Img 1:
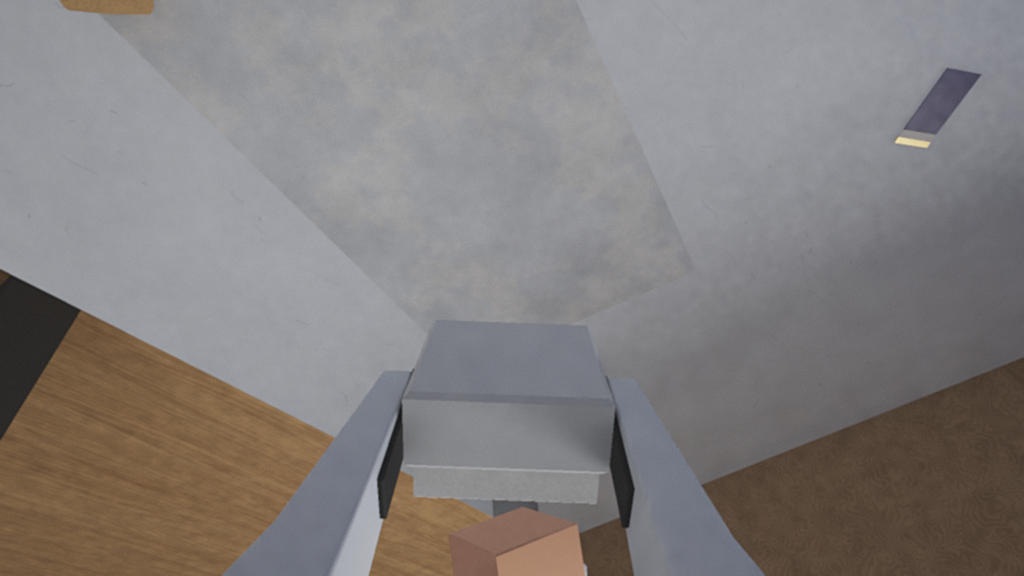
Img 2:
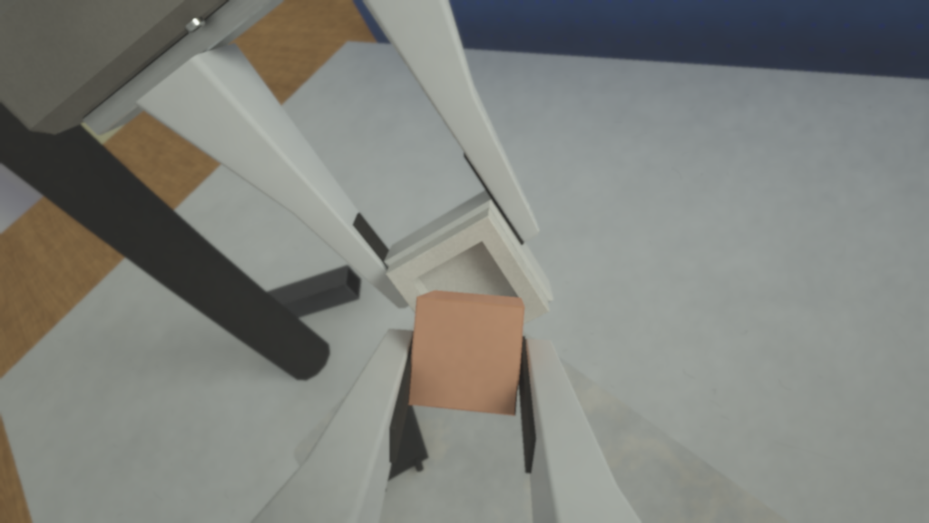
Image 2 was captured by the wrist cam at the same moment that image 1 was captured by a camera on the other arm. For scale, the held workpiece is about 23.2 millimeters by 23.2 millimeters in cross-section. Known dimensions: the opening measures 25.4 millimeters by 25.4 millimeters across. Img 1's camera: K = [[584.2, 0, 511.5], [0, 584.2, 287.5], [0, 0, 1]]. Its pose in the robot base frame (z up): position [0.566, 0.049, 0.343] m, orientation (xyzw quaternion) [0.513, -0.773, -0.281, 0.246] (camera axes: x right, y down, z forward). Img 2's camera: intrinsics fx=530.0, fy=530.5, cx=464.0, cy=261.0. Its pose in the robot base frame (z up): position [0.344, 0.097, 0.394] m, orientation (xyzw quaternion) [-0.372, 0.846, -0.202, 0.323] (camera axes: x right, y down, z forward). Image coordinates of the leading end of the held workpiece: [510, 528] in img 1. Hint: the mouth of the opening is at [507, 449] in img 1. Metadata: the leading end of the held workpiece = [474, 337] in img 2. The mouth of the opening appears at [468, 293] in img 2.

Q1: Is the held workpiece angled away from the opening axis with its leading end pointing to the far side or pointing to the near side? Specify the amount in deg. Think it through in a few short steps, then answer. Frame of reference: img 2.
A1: Leading end at [474, 337]
20 mm back along its center line: [468, 349]
If it were straight, that would be at [471, 383]
The difference has a component of 29.3 px to the near side
At about 3.61 px/mm, that's 29.3 / 3.61 = 8.1 mm
Its back end leans asin(8.1 / 20) = 24° that way, so its leading end points to the far side
Answer: 24° to the far side
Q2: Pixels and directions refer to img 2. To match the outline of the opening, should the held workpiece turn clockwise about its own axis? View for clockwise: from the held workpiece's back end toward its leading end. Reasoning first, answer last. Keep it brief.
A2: Across its leading end, its midline runs from [431, 333] to [517, 341]
Matched to the opening, that would run from [437, 358] to [511, 315]
So it's rolled about 35° clockwise
Answer: No
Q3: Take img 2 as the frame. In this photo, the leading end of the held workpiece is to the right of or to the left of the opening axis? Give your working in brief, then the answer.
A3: Leading end at [474, 337], opening at [468, 293]
Gap along the axis ≈ 23.5 mm
Pushed straight in, it lands at [476, 296]
Its miss has a component of 8.2 px right
Scale that way ≈ 3.26 px/mm
Offset = 8.2 / 3.26 = 2.5 mm
Answer: Right
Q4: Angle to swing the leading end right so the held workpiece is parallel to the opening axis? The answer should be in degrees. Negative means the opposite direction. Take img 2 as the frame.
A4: -4
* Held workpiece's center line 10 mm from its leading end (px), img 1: [516, 569]
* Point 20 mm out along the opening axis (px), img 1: [504, 521]
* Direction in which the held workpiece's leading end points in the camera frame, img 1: [-0.15, -0.99, 0.07]
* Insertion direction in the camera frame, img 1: [0.03, -0.95, -0.31]
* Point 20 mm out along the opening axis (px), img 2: [465, 327]
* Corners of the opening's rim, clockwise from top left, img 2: [411, 280], [482, 240], [524, 306], [455, 341]
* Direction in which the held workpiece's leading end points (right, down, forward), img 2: [0.08, 0.00, 1.00]
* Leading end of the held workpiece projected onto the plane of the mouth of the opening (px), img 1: [514, 444]
